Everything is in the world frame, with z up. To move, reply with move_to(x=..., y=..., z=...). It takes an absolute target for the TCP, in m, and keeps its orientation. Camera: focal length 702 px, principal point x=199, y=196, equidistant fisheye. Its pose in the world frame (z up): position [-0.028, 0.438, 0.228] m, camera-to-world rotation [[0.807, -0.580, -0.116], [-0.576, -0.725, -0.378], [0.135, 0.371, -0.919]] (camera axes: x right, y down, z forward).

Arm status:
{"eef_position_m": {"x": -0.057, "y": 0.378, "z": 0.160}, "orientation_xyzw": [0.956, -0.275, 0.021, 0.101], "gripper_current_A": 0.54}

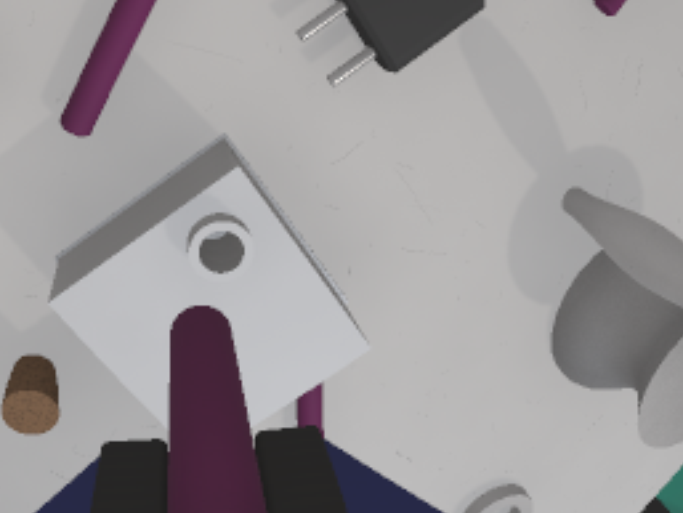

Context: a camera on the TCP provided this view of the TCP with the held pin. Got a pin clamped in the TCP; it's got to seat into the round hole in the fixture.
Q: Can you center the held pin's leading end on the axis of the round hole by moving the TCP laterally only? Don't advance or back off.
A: move_to(x=-0.056, y=0.358, z=0.162)
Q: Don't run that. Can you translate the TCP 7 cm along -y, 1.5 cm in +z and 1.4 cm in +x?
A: move_to(x=-0.043, y=0.308, z=0.175)
